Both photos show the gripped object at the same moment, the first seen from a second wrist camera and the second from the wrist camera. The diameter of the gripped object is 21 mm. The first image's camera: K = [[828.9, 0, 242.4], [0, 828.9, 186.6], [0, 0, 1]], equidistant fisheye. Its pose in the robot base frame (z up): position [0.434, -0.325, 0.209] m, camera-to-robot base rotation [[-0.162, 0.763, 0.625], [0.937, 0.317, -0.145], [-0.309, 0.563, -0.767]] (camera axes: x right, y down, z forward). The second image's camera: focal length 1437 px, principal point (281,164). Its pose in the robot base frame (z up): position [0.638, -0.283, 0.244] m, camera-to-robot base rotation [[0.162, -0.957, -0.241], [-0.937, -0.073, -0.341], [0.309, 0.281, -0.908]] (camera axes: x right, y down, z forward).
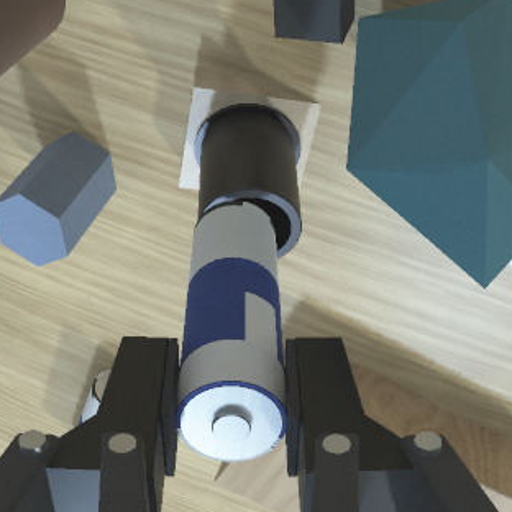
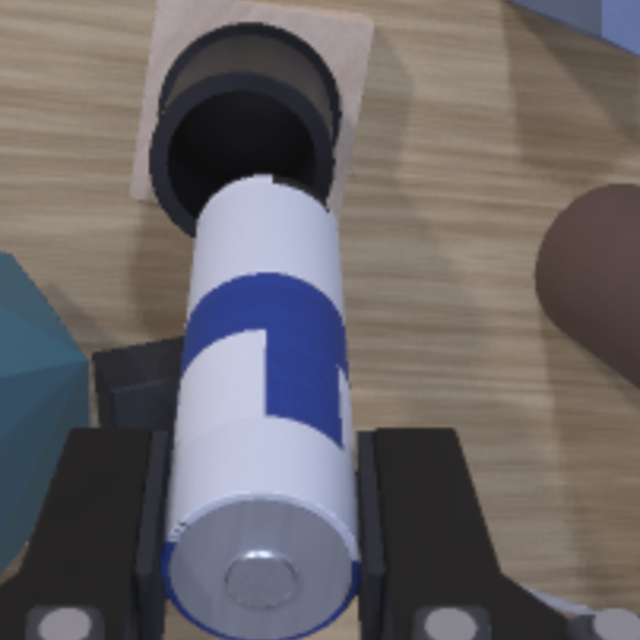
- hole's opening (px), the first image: (249,229)
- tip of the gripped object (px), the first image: (234,236)
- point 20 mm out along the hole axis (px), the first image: (251,282)
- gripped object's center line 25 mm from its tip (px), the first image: (233,290)
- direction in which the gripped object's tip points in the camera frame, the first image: [0.00, -0.45, 0.89]
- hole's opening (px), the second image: (241,163)
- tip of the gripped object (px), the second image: (267,237)
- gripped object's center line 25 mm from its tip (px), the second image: (265,331)
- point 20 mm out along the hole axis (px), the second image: (236,198)
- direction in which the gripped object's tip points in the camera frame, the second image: [0.00, -0.45, 0.89]
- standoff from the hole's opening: 11.6 mm
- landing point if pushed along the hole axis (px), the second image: (268,215)
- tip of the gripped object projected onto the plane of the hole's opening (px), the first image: (234,206)
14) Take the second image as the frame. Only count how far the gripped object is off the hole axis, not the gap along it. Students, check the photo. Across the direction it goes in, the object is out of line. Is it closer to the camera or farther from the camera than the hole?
Farther
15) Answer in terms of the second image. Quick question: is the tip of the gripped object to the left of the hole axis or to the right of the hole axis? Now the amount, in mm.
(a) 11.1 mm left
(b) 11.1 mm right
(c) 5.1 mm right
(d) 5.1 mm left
c
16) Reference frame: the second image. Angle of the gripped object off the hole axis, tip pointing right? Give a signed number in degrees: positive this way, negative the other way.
-2.0
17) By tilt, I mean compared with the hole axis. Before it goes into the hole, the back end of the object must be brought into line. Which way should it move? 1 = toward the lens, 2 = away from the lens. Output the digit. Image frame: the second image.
1
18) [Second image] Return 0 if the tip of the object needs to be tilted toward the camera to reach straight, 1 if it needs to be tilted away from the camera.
1
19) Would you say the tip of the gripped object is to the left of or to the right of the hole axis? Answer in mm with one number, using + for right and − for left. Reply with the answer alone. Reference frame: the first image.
-4.1
